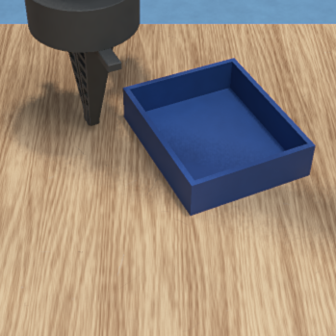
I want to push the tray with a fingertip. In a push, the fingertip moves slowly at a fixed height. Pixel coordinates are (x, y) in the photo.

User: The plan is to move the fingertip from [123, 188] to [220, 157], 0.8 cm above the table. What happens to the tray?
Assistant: It slides, and turns counterclockwise by about 10° (seen from above).

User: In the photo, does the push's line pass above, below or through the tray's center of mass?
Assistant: Below it

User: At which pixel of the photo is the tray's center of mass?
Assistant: [213, 135]

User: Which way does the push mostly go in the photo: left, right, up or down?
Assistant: right
